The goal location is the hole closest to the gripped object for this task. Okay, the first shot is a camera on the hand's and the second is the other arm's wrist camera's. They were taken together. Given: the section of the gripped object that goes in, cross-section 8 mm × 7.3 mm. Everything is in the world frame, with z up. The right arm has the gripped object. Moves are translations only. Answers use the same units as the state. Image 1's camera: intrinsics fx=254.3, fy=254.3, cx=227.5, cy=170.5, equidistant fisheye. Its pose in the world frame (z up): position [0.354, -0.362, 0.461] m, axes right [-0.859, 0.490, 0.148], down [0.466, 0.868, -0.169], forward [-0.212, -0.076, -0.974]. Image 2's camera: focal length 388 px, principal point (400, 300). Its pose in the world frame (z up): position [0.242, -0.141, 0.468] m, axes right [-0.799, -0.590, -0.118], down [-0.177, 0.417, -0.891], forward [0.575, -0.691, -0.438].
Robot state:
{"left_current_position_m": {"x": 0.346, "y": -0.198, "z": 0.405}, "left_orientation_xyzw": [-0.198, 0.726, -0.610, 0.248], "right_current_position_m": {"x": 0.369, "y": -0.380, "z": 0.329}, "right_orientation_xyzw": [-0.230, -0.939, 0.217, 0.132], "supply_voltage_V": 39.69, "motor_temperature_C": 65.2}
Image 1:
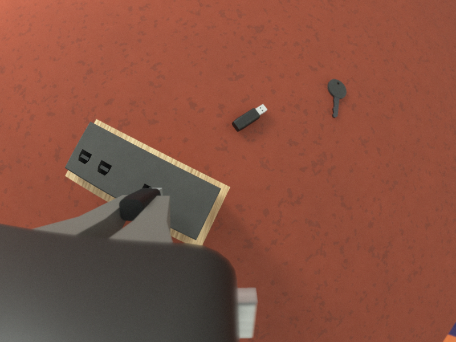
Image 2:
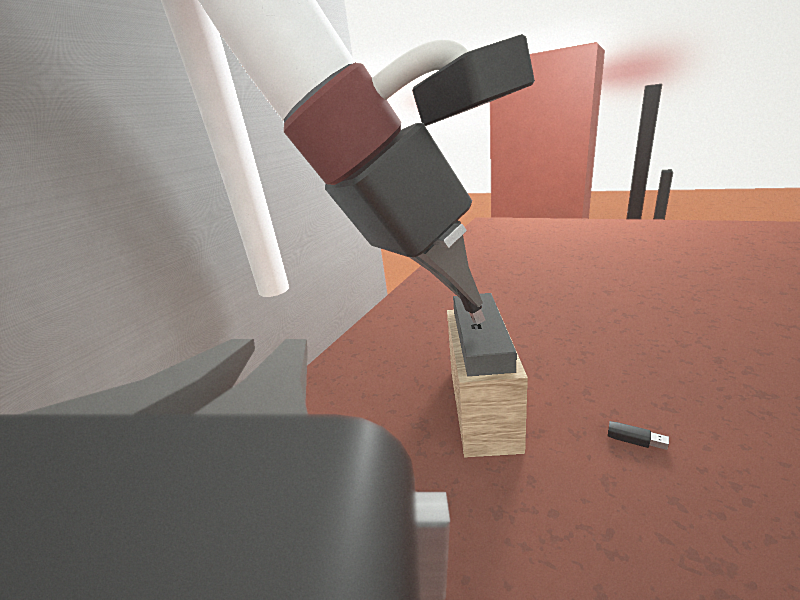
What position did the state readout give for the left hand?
{"x": 0.346, "y": -0.198, "z": 0.405}
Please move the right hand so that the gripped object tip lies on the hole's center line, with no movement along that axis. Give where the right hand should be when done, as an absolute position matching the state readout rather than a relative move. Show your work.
Now at {"x": 0.369, "y": -0.380, "z": 0.329}
Move by {"x": 0.005, "y": -0.005, "z": 0.000}
x: 0.369 + 0.005 = 0.374
y: -0.380 - 0.005 = -0.385
z: 0.329 + 0.000 = 0.329
So: {"x": 0.374, "y": -0.385, "z": 0.329}
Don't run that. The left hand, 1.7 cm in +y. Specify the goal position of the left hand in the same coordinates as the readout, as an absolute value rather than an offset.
{"x": 0.346, "y": -0.181, "z": 0.405}
